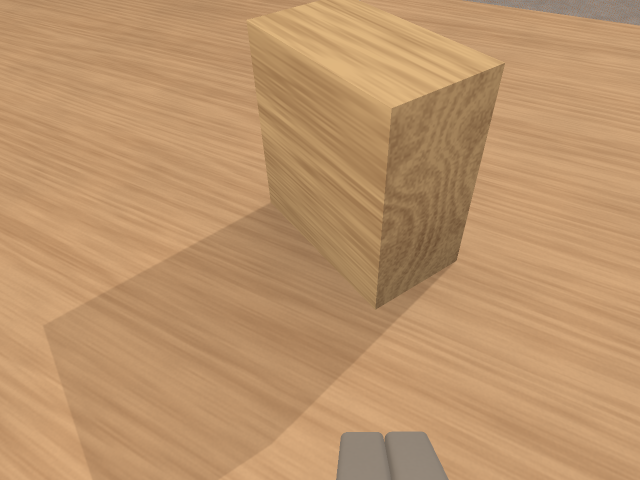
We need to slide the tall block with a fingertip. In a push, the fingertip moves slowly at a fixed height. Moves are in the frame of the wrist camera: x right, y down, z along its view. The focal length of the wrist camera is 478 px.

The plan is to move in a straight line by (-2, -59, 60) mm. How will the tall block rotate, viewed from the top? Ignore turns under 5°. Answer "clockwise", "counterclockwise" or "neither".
counterclockwise

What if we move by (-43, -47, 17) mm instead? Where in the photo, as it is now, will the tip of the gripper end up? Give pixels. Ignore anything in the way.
(201, 246)
